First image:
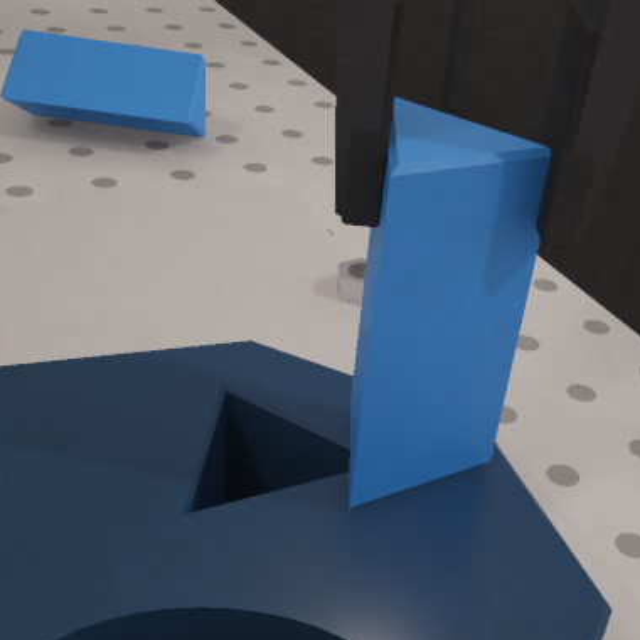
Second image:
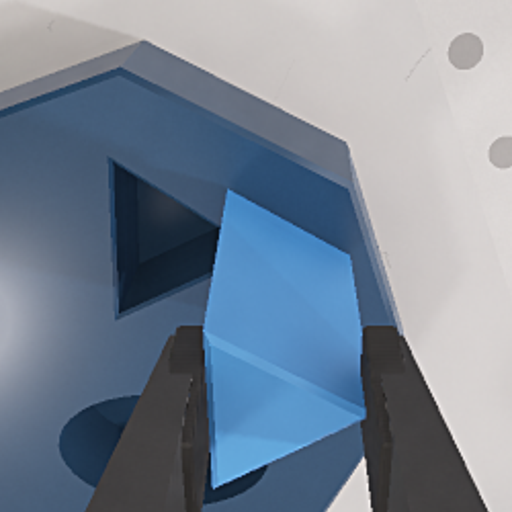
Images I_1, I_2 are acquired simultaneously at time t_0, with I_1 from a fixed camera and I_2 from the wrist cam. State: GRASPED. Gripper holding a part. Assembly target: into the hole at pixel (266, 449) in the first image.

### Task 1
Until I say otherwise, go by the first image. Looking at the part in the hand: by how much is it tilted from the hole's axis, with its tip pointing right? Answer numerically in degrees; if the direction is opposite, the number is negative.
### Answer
-1.0
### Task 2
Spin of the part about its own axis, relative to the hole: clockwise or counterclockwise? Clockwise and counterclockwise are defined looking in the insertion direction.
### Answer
Counterclockwise
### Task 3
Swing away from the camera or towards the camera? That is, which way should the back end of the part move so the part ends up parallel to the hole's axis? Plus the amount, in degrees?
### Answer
0.6 degrees away
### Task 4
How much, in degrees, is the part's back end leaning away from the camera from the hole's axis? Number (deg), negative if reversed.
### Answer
-0.6
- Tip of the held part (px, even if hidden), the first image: (396, 459)
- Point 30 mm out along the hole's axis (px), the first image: (271, 325)
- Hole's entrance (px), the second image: (162, 246)
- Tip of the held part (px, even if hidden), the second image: (270, 253)
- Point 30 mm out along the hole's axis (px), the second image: (142, 300)
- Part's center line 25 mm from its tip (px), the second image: (268, 299)
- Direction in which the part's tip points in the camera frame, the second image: [0.00, -0.53, 0.85]
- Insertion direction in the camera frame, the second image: [0.02, -0.52, 0.86]
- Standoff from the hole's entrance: 0.4 mm
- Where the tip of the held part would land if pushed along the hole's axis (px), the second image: (270, 253)
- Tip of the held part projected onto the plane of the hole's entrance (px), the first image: (396, 461)
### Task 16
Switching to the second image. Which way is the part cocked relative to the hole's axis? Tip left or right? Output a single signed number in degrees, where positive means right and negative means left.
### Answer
-1.1
